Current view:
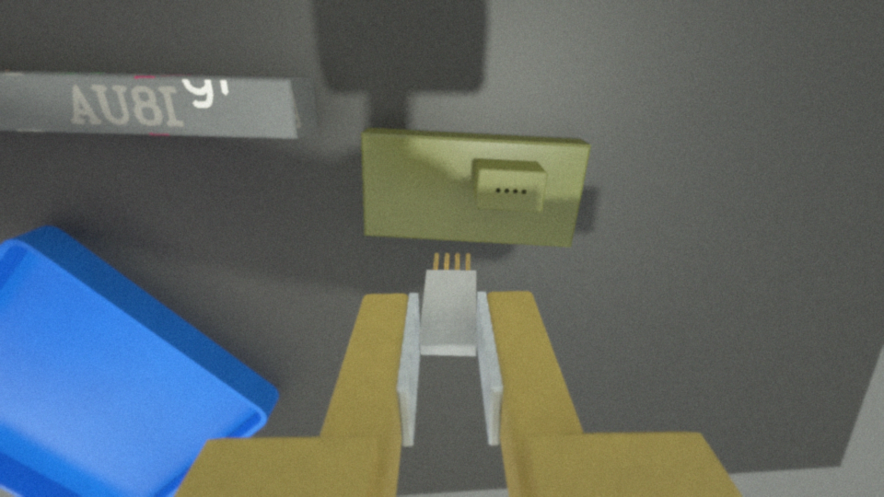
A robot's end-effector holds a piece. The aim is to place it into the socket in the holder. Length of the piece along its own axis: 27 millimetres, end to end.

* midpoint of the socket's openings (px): (511, 191)
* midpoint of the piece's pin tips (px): (452, 254)
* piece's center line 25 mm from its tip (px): (448, 340)
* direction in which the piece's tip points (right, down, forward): [0.06, -0.66, 0.75]
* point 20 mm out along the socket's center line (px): (521, 214)
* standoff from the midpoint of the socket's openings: 0.0269 m

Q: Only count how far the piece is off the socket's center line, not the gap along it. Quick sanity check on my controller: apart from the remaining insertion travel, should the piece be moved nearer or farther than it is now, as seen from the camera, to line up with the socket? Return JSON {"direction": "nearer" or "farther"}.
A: {"direction": "nearer"}

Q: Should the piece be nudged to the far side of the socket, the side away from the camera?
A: No

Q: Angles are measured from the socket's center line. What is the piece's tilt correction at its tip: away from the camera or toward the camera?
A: The tip needs 16.4° away from the camera.

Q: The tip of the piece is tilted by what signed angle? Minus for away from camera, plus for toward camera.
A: +16.4°

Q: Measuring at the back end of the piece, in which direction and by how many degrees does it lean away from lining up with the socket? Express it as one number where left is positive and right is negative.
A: +5.0°

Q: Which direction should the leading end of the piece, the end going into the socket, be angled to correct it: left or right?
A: left
